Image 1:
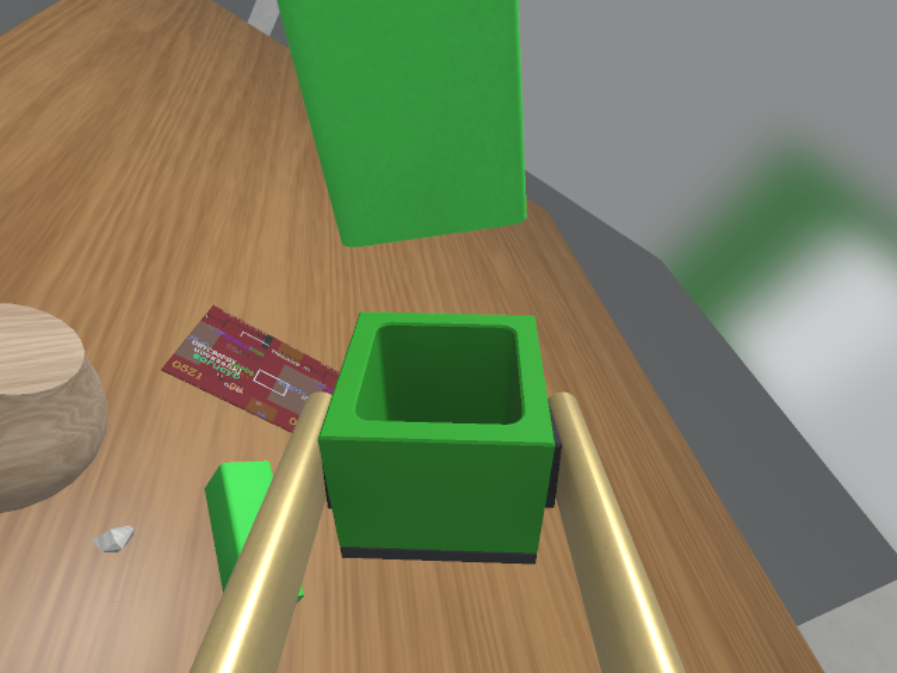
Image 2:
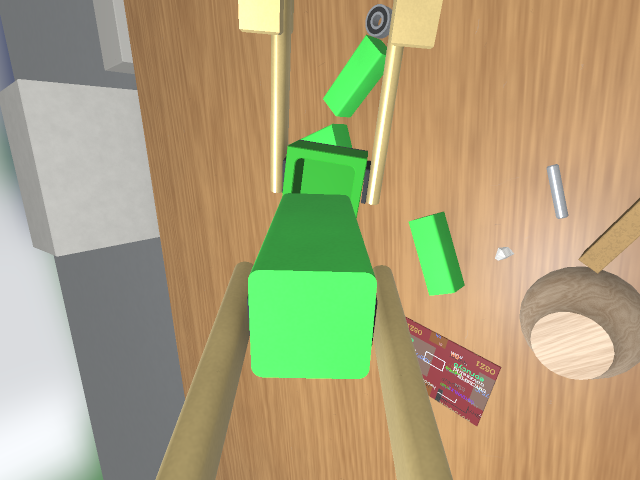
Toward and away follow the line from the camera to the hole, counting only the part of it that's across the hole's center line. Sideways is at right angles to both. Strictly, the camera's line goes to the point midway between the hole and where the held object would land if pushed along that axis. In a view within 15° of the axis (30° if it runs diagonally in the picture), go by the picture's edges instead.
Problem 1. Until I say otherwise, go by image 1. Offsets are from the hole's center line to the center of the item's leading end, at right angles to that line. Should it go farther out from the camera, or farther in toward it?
Farther in toward the camera, 8.5 mm.

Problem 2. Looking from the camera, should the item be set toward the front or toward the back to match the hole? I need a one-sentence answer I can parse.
It should be set toward the front.

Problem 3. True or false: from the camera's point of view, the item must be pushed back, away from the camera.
False

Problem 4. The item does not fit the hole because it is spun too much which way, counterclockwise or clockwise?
counterclockwise

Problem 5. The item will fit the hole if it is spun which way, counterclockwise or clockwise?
clockwise

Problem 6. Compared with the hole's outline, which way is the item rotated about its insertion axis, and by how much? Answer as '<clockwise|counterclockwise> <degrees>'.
counterclockwise 6

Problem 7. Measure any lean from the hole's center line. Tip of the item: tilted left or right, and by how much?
Right by 7°

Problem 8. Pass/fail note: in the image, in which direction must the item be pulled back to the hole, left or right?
Right

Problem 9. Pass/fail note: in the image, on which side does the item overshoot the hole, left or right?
Left

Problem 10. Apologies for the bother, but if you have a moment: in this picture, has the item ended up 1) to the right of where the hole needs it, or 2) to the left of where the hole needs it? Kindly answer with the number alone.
2
